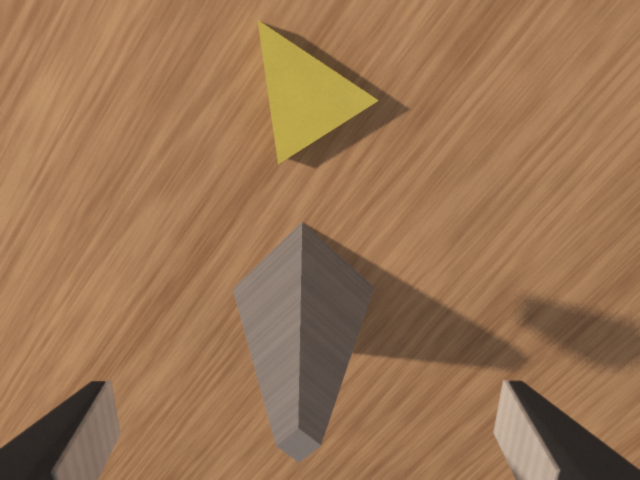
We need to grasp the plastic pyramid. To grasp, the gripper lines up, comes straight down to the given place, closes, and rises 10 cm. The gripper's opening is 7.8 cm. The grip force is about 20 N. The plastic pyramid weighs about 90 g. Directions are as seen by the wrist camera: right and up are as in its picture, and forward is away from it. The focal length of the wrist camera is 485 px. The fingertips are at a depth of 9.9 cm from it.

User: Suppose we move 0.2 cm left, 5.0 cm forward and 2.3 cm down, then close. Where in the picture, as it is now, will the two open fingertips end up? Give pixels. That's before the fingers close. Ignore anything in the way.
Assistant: [177, 426] and [430, 425]

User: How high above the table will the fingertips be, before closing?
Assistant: 9.5 cm

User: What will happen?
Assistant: It's held firmly, and lifts cleanly.

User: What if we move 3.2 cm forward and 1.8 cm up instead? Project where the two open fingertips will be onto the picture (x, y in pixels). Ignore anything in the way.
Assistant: [166, 297] and [454, 298]
